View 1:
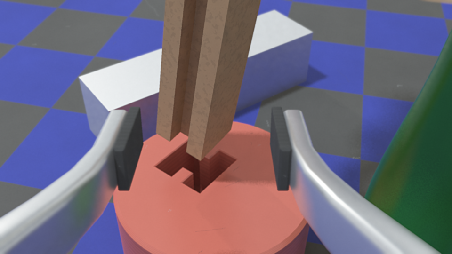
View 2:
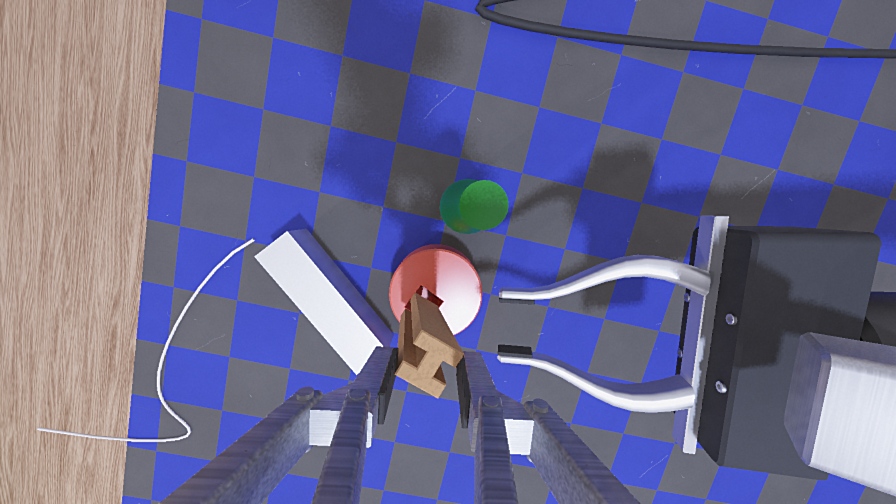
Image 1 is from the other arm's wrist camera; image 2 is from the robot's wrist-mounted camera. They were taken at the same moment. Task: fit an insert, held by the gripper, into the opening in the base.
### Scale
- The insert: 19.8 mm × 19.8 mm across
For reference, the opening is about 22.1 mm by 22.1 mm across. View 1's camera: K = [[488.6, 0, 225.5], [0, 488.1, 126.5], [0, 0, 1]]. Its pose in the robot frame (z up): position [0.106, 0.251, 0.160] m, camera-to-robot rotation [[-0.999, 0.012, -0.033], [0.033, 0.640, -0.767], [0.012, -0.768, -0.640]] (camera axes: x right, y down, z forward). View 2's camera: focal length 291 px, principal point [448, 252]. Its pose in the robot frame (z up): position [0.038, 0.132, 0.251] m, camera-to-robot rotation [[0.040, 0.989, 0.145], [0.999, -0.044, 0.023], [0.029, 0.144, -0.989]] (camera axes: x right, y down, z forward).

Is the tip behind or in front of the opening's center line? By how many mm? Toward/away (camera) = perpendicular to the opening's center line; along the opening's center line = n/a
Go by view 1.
2.9 mm behind
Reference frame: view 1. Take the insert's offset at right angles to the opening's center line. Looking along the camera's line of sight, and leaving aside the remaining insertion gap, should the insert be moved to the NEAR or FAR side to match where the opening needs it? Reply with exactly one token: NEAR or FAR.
NEAR
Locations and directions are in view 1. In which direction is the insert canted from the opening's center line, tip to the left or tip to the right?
Left
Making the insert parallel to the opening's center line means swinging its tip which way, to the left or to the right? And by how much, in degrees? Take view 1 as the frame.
7 degrees right
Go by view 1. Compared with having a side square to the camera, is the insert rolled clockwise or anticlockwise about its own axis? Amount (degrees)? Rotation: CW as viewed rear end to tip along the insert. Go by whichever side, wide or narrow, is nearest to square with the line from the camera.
30 degrees clockwise
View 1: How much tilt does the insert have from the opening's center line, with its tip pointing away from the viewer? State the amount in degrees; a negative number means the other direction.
+7
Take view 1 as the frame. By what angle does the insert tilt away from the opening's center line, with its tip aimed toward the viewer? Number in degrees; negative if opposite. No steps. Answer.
-7
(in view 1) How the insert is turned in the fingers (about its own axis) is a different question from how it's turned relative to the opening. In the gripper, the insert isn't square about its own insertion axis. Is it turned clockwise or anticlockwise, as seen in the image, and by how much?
clockwise, 28°
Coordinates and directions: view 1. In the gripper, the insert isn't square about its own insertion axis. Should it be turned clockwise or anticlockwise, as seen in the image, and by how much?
anticlockwise, 28°
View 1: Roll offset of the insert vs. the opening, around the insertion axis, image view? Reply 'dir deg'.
ccw 4
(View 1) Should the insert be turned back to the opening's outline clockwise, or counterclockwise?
clockwise
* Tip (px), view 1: [194, 132]
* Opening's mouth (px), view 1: [196, 162]
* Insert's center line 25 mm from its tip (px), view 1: [201, 81]
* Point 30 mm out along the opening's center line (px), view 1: [193, 99]
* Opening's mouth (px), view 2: [424, 304]
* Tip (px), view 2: [419, 310]
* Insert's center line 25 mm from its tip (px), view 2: [420, 318]
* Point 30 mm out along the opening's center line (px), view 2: [421, 318]
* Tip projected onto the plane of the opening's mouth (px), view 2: [420, 304]
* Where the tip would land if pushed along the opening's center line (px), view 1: [195, 157]
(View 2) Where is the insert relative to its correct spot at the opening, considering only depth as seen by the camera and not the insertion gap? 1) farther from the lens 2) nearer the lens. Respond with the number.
1
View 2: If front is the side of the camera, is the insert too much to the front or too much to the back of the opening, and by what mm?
Too much to the back, 1.1 mm.
